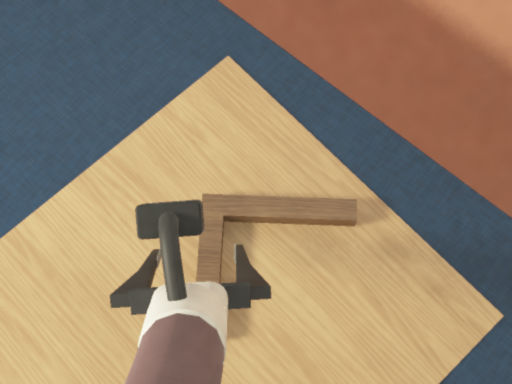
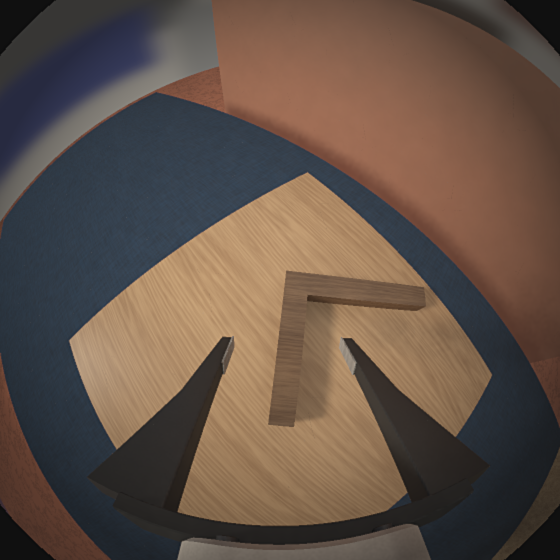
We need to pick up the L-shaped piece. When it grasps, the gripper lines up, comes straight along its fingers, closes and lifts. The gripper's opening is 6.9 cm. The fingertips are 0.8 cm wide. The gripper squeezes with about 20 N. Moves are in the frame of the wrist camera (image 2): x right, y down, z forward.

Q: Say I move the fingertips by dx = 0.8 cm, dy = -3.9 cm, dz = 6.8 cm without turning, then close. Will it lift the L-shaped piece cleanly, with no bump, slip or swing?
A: No
